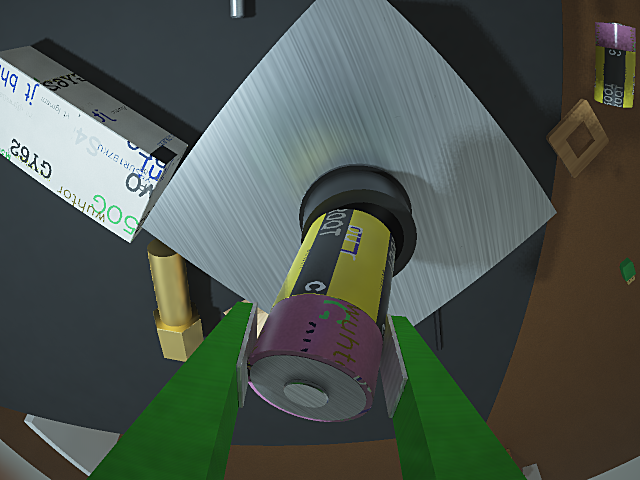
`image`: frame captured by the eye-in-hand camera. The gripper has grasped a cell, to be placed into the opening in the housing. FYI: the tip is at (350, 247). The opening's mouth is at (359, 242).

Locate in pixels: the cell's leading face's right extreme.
(395, 248)
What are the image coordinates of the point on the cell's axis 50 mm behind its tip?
(317, 357)
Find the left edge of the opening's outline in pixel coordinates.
(315, 248)
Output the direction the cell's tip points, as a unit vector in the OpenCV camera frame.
[0.24, -0.57, 0.79]
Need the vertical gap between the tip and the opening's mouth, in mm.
3.7 mm
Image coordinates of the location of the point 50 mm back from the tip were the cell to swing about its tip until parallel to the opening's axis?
(360, 353)
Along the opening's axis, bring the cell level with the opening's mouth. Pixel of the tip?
(350, 242)
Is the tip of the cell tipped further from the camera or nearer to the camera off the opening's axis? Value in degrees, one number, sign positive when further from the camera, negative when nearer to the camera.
-2
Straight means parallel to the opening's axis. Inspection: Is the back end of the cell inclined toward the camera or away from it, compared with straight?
The back end is inclined 2° away from the camera.
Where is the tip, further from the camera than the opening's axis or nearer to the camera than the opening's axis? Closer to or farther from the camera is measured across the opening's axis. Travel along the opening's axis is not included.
Nearer
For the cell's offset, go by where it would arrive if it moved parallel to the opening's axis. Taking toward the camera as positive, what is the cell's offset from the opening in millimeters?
0.8 mm
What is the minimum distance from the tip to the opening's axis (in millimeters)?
3.7 mm
